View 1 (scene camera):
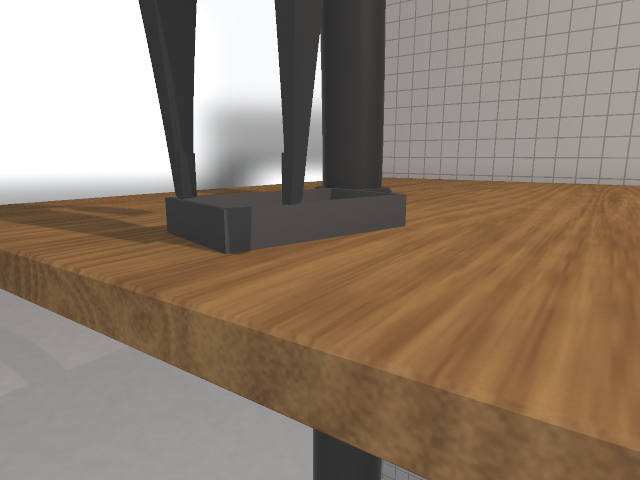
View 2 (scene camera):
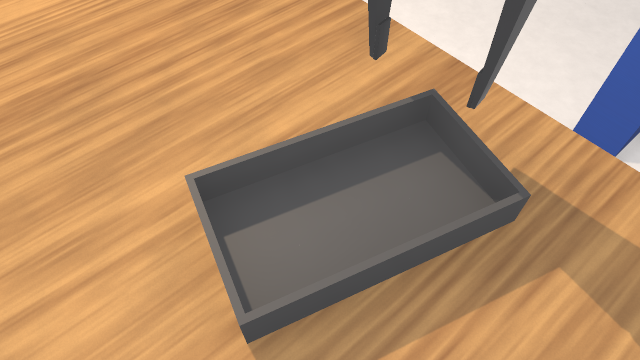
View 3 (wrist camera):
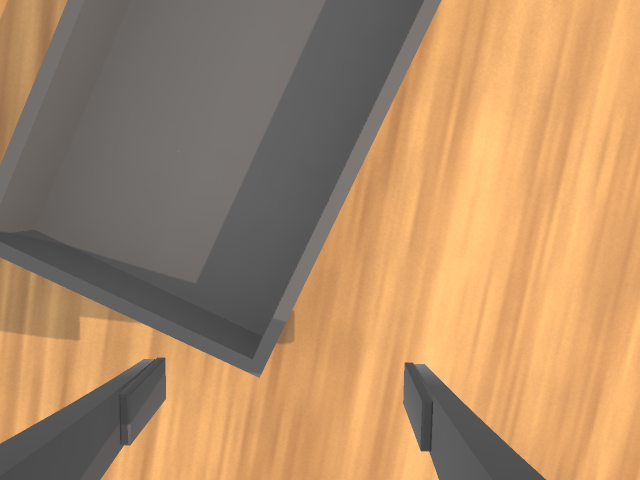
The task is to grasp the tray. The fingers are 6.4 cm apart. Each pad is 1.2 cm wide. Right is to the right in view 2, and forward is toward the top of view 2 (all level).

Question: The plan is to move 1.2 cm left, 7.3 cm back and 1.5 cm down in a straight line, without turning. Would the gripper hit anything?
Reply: Yes.
